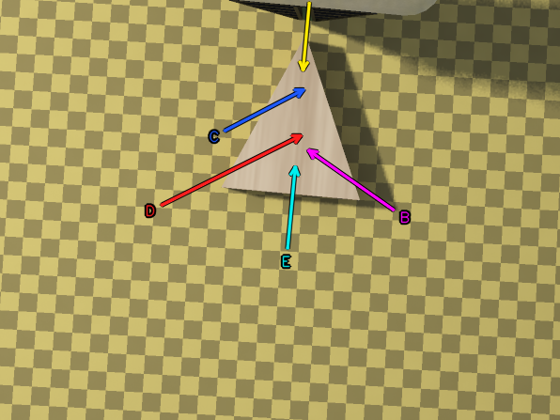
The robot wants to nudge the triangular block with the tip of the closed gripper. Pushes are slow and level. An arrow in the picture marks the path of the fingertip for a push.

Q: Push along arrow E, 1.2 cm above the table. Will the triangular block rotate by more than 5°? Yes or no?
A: No

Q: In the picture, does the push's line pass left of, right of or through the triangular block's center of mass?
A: Through it

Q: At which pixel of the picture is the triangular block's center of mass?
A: (296, 141)

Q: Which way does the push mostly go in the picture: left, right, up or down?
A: up

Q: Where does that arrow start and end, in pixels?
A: From (287, 248) to (295, 167)
